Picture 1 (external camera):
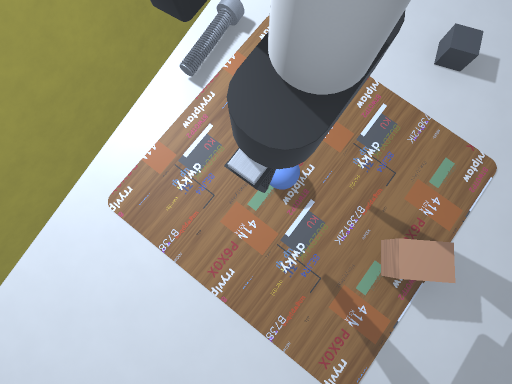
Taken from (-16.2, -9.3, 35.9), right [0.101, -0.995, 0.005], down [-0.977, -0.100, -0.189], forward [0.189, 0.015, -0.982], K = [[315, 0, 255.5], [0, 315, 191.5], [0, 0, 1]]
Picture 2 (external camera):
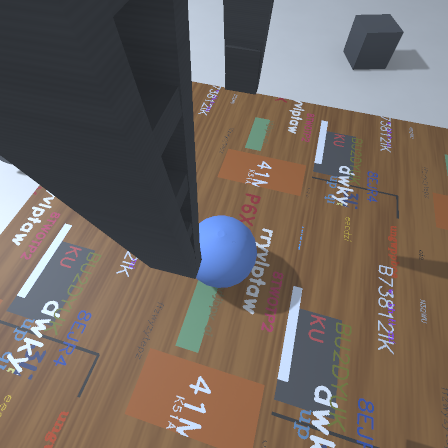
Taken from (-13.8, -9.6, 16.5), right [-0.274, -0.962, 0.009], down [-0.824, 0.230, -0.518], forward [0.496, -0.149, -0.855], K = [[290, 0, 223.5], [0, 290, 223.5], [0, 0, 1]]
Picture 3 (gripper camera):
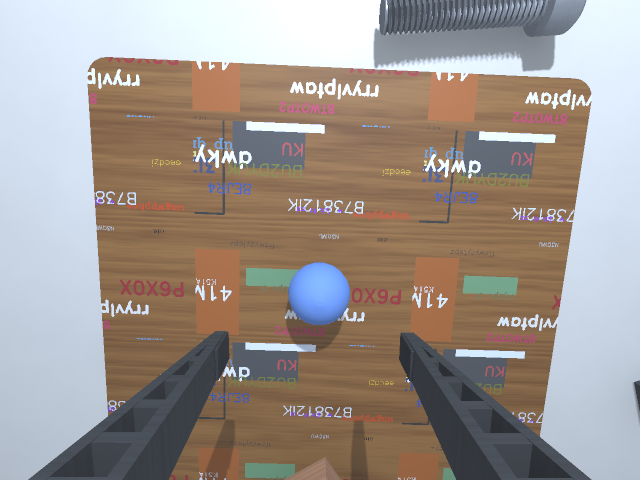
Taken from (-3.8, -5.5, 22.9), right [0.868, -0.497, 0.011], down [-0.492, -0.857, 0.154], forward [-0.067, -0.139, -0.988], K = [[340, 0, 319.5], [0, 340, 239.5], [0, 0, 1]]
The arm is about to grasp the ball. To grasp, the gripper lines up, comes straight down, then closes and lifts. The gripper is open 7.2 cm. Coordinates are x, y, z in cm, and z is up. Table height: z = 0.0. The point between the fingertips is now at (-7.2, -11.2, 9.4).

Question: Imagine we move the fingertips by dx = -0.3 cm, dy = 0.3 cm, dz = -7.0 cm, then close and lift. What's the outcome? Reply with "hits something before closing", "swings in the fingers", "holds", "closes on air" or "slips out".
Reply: holds

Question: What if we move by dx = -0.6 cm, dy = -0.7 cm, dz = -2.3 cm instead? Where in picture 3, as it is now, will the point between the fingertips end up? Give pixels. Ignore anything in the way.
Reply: (310, 341)

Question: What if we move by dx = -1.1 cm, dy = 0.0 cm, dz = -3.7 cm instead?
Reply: (297, 323)

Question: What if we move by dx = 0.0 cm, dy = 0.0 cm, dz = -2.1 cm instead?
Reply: (314, 325)

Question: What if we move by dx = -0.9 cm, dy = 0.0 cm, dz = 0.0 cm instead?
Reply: (295, 355)

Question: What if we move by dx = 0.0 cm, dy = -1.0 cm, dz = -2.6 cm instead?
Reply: (324, 337)

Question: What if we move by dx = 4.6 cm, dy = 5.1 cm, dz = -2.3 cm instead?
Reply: (346, 184)

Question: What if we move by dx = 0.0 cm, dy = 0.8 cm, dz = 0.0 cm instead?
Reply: (304, 329)
